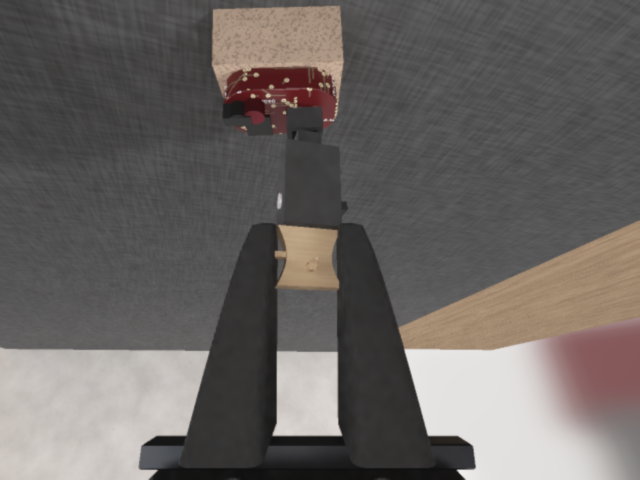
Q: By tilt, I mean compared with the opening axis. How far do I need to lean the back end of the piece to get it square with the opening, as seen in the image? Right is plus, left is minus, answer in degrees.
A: 2°

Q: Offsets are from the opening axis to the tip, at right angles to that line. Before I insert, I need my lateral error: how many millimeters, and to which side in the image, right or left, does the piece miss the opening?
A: 1 mm, right

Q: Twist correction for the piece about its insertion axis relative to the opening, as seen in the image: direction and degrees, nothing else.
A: counterclockwise 15°

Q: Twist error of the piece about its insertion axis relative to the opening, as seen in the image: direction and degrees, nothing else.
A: clockwise 15°

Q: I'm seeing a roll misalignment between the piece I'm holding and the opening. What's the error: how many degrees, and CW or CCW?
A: 15° CW

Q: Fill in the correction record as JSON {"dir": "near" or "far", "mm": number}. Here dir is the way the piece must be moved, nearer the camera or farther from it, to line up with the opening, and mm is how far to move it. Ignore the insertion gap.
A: {"dir": "far", "mm": 3}

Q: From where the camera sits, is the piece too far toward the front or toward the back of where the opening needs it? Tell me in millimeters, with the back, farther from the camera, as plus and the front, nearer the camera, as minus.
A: -3 mm

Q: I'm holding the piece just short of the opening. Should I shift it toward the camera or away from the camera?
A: I should shift it away from the camera.

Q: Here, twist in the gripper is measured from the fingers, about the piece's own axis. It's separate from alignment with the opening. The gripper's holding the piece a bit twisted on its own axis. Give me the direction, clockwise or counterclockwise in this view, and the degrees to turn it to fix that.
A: Counterclockwise, 15°

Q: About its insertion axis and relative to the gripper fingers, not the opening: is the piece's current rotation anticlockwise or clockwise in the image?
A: clockwise
